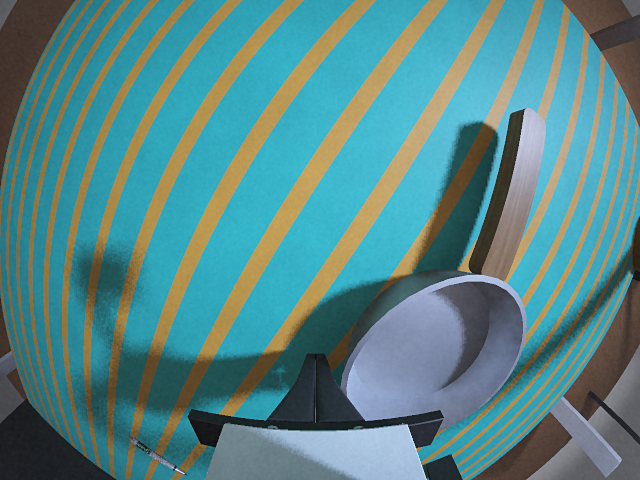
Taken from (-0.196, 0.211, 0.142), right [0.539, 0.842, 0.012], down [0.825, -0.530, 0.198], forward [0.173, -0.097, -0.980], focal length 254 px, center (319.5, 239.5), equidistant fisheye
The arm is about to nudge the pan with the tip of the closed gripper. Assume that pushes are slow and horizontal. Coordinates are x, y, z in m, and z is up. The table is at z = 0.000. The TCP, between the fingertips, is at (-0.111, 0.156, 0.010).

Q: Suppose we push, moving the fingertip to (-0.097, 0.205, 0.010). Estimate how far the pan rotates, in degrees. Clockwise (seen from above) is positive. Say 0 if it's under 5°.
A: 9
